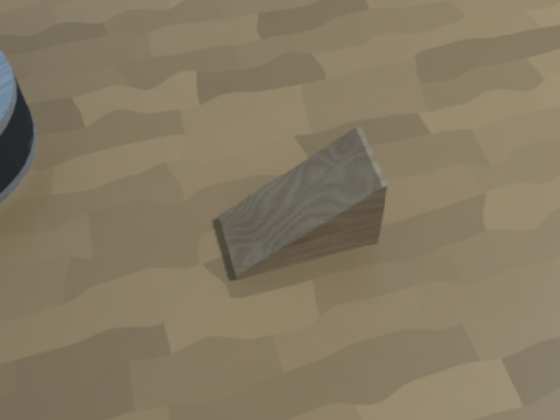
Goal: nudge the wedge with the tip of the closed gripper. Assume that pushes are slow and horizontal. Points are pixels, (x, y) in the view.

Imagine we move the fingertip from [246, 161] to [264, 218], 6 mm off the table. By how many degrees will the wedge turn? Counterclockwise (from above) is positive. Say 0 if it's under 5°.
30
